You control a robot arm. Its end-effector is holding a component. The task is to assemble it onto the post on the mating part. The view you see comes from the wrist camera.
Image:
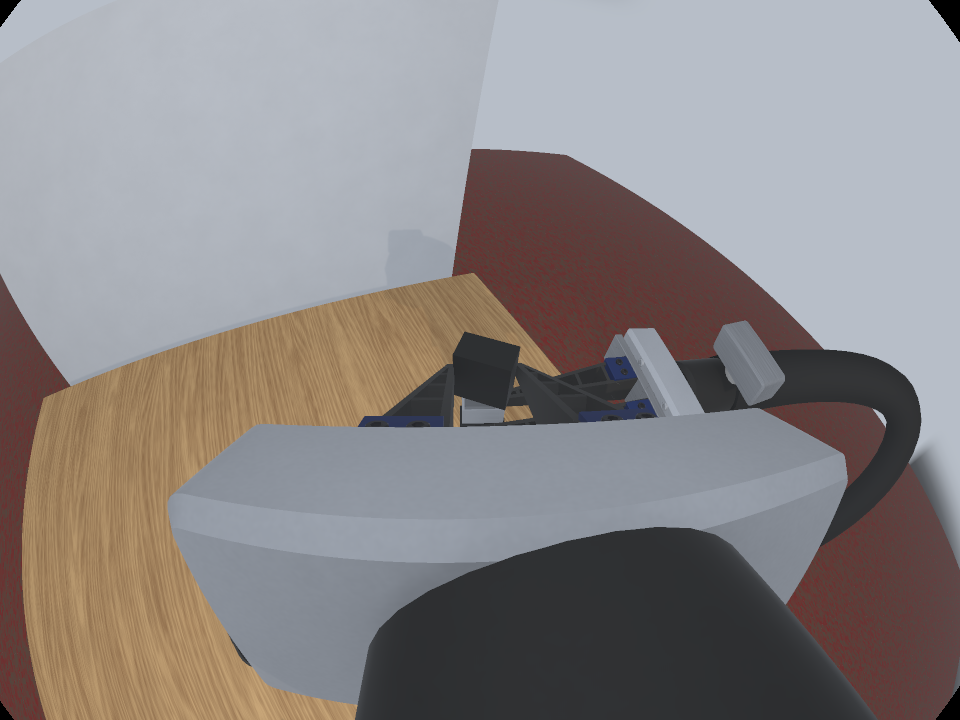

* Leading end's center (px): [484, 391]
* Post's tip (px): [483, 401]
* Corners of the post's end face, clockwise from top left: [461, 392], [503, 391], [504, 409], [462, 410]
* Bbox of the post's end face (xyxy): [461, 391, 504, 410]
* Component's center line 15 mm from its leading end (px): [485, 371]
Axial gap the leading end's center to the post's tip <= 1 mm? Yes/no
No
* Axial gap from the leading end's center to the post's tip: 16.9 mm
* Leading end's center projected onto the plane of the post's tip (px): [482, 411]
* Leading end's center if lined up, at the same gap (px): [484, 380]
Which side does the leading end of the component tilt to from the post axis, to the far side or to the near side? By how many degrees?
Far side, 1°
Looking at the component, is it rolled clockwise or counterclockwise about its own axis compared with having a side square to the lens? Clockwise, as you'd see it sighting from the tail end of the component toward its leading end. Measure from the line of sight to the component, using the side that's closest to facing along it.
Clockwise
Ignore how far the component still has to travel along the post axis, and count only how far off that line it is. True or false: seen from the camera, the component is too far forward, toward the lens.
True
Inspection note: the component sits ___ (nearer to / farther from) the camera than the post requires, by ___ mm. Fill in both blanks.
Nearer to, 6.5 mm
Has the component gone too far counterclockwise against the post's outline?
No
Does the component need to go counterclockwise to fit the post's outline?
Yes
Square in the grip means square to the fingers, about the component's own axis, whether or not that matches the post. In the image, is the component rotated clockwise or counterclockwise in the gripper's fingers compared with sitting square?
clockwise
